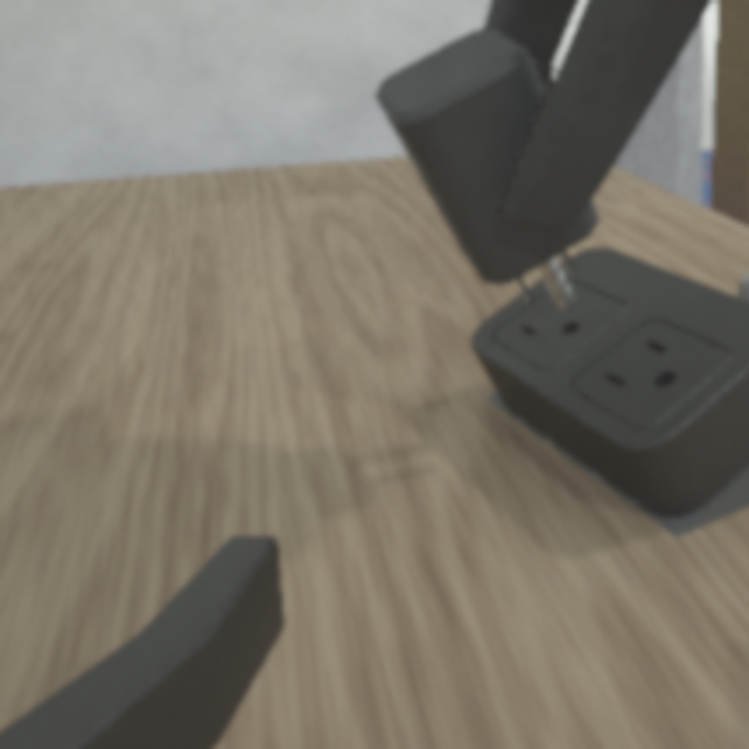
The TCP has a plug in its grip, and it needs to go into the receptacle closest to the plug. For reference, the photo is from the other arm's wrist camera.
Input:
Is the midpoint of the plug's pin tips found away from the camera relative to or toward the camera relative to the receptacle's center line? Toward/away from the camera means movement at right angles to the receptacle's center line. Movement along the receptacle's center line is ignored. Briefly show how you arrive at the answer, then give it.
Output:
Tip at x=557, y=293, receptacle at x=557, y=321
Gap along the axis ≈ 11.8 mm
Pushed straight in, it lands at x=575, y=329
Its miss has a component of 15.1 px toward the camera
Scale that way ≈ 2.09 px/mm
Offset = 15.1 / 2.09 = 7.2 mm
Answer: Toward

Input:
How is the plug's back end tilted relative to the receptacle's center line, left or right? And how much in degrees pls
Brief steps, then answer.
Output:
Tip at x=557, y=293
50 mm back along its center line: x=470, y=118
If it were straight, that would be at x=471, y=114
The difference has a component of 2.6 px left
At about 4.62 px/mm, that's 2.6 / 4.62 = 0.6 mm
Its back end leans asin(0.6 / 50) = 1° that way, so its tip points right
Answer: 1° left

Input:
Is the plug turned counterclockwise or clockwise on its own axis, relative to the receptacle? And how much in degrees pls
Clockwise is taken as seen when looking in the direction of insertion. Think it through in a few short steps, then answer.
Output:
Across its tip, its midline runs from x=532, y=308 to x=582, y=278
Matched to the receptacle, that would run from x=535, y=310 to x=579, y=276
So it's rolled about 14° clockwise
Answer: 14° clockwise

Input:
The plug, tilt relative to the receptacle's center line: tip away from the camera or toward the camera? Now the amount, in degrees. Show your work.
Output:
If it were straight, the plug would be seen about 60° from end-on
It's seen about 57° from end-on
Its back end leans 60 - 57 = 3° toward the camera, so its tip points away from the camera
Answer: 3° away
